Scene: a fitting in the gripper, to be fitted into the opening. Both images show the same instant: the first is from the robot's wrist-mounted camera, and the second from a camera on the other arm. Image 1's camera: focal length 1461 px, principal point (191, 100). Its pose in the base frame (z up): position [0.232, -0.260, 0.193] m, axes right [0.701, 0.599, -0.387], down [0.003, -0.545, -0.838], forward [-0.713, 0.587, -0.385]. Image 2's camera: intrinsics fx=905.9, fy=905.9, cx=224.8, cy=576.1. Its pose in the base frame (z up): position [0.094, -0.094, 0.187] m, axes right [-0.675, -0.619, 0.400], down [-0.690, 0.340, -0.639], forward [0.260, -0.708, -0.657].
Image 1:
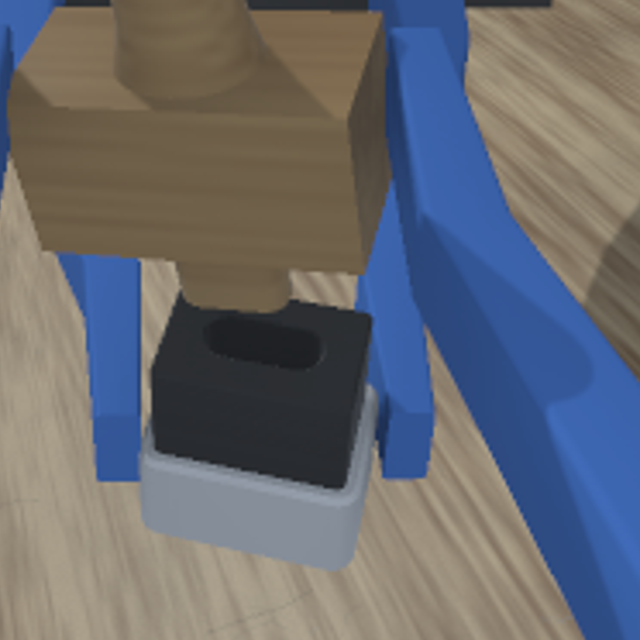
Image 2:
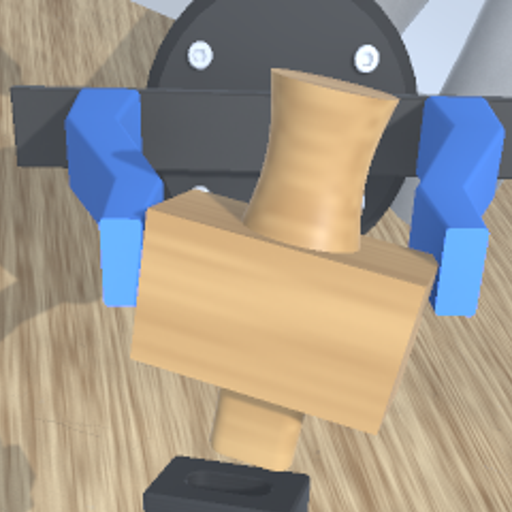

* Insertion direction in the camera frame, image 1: [0.01, 0.78, 0.62]
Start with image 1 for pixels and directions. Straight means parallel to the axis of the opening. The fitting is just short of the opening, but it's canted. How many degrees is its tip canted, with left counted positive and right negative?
-9°
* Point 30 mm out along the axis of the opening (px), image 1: (272, 103)
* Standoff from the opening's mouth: 0.5 cm
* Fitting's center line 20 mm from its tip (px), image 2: (284, 303)
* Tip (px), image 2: (249, 455)
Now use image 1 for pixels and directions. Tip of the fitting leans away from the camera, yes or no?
No
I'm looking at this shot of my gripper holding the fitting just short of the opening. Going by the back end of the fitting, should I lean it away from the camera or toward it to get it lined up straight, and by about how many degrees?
Toward the camera, 3°
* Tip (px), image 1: (237, 293)
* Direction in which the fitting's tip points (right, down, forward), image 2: [-0.19, 0.81, 0.56]
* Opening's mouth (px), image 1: (263, 341)
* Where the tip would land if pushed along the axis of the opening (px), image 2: (248, 489)
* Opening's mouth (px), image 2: (228, 482)
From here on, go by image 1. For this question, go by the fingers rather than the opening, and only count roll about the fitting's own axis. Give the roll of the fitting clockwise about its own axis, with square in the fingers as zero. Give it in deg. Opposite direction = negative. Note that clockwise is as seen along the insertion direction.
16
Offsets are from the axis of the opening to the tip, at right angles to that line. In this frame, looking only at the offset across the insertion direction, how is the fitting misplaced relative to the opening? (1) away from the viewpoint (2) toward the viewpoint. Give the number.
1
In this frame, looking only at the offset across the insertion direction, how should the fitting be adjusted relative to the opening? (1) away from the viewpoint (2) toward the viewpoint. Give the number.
2
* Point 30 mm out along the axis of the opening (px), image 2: (236, 248)
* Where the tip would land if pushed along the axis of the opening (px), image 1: (236, 328)
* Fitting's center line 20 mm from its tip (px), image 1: (204, 131)
